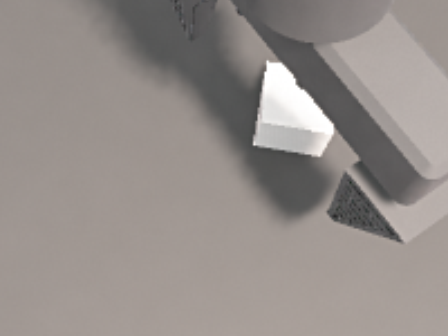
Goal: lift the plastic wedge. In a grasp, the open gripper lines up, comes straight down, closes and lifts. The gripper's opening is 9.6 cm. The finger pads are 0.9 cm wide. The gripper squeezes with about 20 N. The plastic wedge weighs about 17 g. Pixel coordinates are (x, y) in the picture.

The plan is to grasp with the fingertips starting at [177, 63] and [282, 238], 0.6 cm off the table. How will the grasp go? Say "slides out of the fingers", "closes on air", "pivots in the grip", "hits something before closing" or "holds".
closes on air
